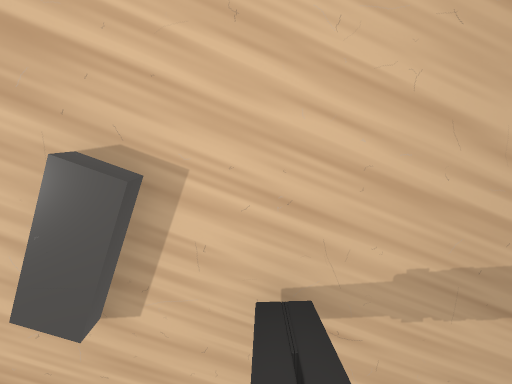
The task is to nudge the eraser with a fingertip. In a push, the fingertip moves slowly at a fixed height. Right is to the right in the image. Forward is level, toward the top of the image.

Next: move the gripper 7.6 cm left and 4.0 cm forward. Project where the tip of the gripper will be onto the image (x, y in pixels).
(44, 210)

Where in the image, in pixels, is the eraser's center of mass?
(77, 247)

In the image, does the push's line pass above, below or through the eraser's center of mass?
Above it

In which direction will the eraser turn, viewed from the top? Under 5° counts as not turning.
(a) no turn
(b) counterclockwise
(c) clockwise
b
